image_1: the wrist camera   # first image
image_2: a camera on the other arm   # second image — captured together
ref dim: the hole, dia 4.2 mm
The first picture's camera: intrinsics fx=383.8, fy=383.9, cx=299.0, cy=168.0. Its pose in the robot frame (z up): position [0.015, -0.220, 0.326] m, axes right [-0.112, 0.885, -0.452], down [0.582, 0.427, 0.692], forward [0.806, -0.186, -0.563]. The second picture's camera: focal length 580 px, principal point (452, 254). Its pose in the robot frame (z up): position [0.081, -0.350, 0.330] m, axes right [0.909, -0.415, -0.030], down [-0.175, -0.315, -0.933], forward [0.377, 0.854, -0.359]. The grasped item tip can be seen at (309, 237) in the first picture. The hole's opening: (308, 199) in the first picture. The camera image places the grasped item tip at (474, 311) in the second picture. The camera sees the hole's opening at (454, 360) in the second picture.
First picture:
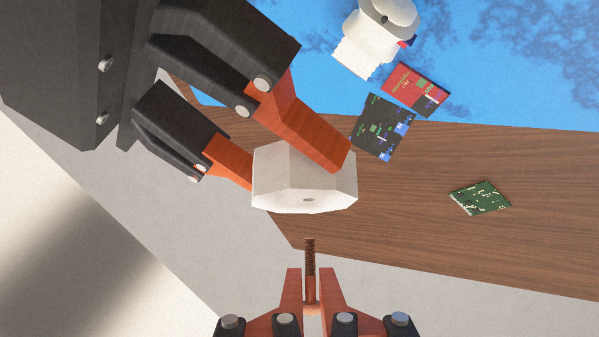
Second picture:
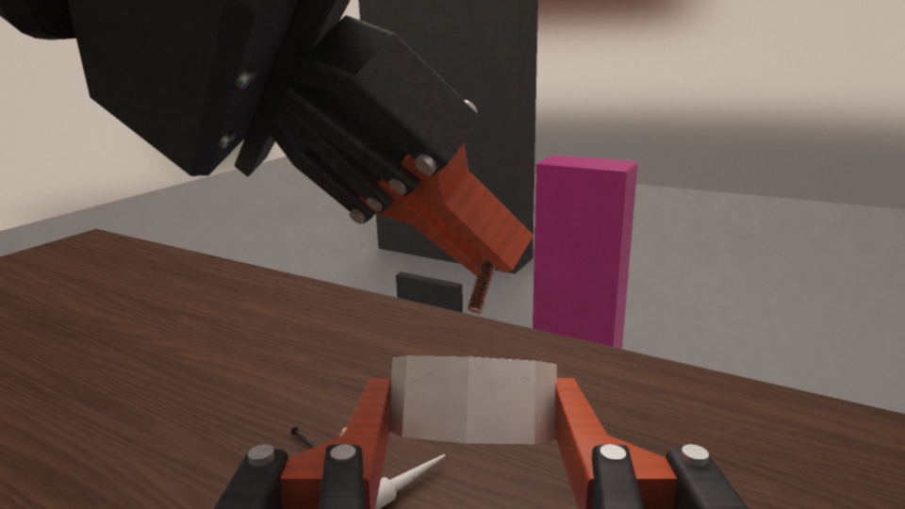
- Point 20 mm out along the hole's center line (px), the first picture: (310, 257)
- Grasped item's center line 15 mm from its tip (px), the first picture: (310, 279)
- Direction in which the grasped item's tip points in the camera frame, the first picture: [-0.02, -1.00, 0.04]
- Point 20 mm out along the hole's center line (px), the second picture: (457, 279)
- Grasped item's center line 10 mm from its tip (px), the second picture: (485, 275)
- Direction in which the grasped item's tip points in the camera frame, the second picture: [-0.29, 0.90, -0.33]
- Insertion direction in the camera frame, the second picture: [-0.04, 0.97, -0.22]
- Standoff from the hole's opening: 12 mm
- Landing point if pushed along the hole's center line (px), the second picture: (472, 361)
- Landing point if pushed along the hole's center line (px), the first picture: (308, 203)
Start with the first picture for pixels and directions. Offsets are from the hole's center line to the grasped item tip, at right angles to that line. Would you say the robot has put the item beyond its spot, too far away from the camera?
Yes
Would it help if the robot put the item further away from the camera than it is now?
No
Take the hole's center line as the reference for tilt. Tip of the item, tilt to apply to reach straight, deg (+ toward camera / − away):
-16°
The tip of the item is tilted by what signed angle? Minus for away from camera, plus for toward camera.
+16°
